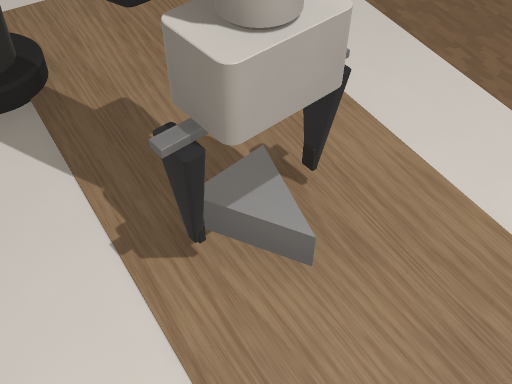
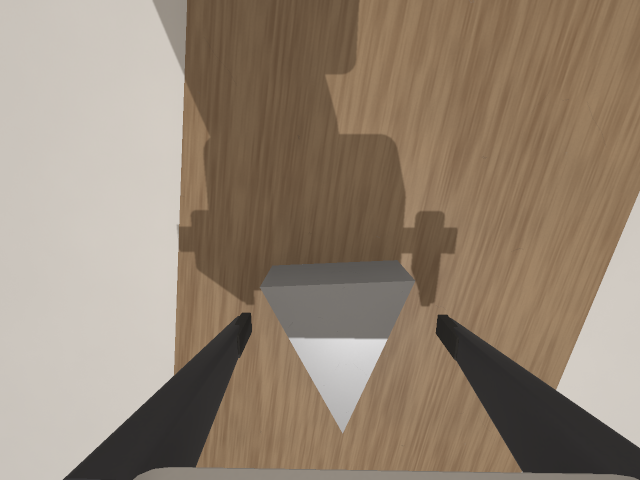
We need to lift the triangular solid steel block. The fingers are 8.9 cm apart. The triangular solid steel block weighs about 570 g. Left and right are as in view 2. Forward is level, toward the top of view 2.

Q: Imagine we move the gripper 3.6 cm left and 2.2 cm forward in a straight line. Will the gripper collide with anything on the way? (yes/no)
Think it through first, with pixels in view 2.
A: Path of the gripper's tip: (343, 323) to (266, 279)
Height above the table: 1.7 cm to 1.7 cm
After 2.4 cm, a finger hits the triangular solid steel block at (404, 302).
Answer: yes
